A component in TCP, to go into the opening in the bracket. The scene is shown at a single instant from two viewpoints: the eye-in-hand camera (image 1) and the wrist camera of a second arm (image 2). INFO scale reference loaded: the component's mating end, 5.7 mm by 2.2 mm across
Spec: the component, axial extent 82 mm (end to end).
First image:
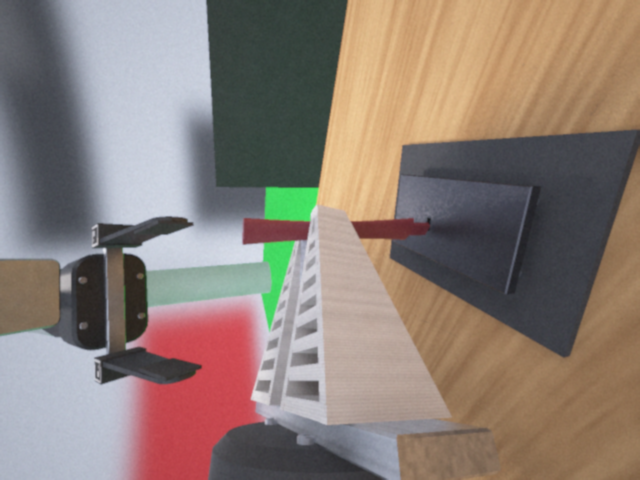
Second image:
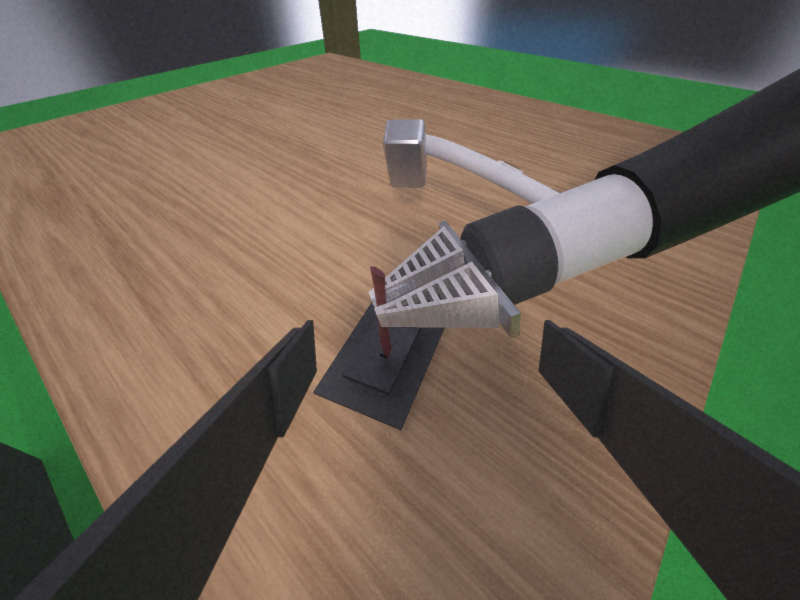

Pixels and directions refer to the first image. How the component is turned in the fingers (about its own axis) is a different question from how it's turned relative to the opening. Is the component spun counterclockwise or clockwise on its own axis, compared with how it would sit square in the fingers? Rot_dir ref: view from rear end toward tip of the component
counterclockwise

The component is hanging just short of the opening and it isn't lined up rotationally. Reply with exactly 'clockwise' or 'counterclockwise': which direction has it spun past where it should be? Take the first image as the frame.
clockwise

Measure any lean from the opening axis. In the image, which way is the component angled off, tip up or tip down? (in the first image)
Tip down

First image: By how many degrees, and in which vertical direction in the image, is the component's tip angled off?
2° down

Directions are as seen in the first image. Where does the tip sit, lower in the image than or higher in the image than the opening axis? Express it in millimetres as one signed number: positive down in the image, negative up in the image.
2.1

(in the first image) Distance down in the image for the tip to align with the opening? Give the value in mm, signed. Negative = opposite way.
-2.1

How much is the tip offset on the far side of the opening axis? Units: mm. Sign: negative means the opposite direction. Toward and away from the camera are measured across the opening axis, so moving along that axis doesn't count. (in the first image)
-0.8
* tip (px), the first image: (426, 228)
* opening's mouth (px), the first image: (428, 224)
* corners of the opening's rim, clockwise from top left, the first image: (427, 217), (431, 218), (429, 231), (425, 229)
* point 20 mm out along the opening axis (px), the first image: (391, 225)
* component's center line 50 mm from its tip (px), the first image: (326, 230)
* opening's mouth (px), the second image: (383, 355)
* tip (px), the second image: (386, 354)
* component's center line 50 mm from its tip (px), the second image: (381, 309)
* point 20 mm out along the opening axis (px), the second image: (382, 340)
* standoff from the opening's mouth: 1.7 mm
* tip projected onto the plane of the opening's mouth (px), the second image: (386, 355)
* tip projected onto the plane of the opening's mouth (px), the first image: (429, 228)
